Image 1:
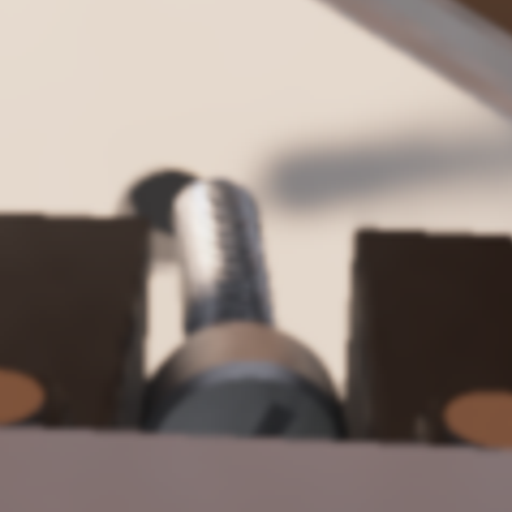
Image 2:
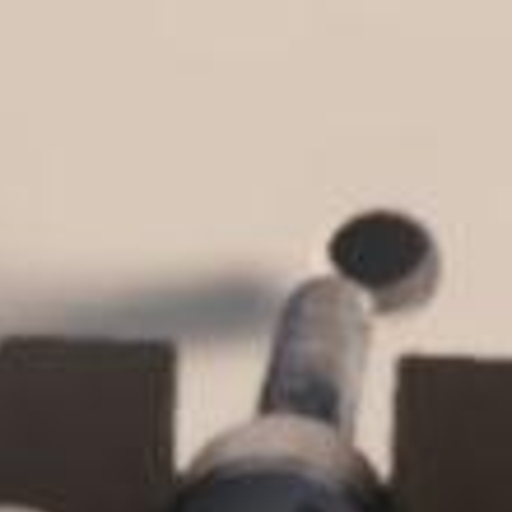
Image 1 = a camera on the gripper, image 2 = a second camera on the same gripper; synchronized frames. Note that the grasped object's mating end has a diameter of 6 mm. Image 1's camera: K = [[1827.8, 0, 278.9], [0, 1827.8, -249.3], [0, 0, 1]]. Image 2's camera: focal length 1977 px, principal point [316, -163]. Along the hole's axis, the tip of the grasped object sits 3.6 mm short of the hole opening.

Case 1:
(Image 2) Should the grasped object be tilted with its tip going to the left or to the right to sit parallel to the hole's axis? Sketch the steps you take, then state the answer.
Tip at [328, 316]
20 mm back along its center line: [297, 454]
If it were straight, that would be at [328, 458]
The difference has a component of 30.8 px to the left
At about 18.26 px/mm, that's 30.8 / 18.26 = 1.7 mm
Its rear end leans asin(1.7 / 20) = 5° that way, so its tip points to the right
Answer: left
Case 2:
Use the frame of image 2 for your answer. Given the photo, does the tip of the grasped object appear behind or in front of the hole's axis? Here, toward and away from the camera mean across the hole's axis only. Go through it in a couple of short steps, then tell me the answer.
Image 2: tip at [328, 316], hole at [378, 266]
Image 1: tip at [216, 214], hole at [172, 219]
Let g be the gap along the axis, d the offset away from image 2's camera, and s the offset to the right in image 2
s ≈ -3.4 mm
In image 2 it looks 2.9 mm out along the axis: 0.36 g + 0.93 d + 0.03 s = 2.9
In image 1 it looks -0.8 mm out along the axis: 0.4 g - 0.9 d + 0.18 s = -0.8
Solving: g = 3.6 mm, d = 1.8 mm
Answer: behind
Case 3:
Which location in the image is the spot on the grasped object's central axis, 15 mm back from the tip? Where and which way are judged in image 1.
[228, 313]
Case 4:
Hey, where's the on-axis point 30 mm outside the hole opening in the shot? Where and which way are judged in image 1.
[139, 436]
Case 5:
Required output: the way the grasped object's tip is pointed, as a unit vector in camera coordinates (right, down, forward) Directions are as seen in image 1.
[-0.08, -0.16, 0.98]
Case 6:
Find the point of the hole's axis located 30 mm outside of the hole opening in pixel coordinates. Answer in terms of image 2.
[393, 479]
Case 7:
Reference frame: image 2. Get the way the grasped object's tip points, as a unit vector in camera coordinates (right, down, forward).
[0.09, -0.14, 0.99]
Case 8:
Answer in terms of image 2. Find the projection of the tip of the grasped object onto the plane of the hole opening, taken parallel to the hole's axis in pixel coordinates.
[328, 294]
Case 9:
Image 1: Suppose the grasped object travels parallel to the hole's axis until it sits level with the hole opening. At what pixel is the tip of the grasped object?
[218, 194]
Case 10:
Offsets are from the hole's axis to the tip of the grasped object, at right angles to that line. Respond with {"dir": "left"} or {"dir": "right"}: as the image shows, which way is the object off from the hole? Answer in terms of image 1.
{"dir": "right"}
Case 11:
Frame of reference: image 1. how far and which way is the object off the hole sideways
3.1 mm right
